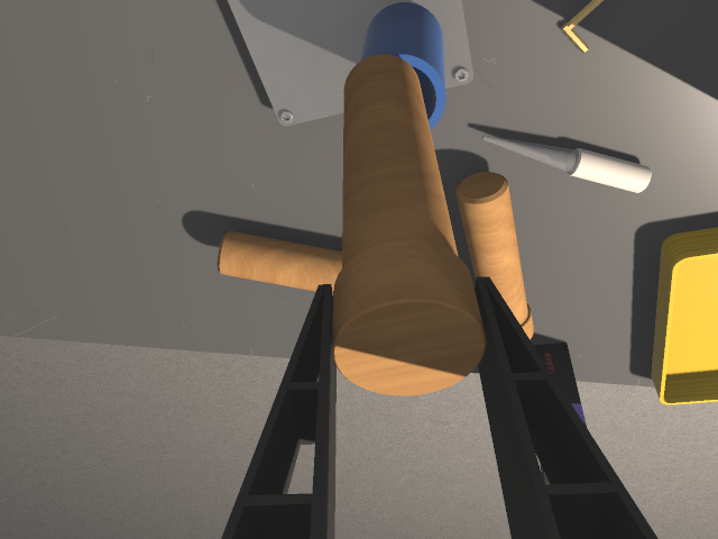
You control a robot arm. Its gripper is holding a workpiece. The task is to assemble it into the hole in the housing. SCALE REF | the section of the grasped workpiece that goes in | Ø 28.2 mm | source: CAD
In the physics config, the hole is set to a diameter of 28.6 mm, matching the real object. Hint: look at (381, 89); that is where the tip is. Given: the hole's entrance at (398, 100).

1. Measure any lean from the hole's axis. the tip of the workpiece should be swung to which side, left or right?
right

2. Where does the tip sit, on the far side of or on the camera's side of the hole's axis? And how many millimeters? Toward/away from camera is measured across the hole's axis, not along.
camera's side, 5.6 mm

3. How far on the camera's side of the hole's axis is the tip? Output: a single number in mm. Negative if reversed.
+5.6
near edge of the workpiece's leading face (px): (385, 57)
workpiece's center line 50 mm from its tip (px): (389, 163)
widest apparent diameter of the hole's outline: 74 px
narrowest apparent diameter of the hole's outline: 70 px
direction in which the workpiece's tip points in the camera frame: [-0.02, -0.69, 0.73]
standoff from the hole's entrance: 4.3 mm
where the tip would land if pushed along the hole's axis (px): (382, 84)
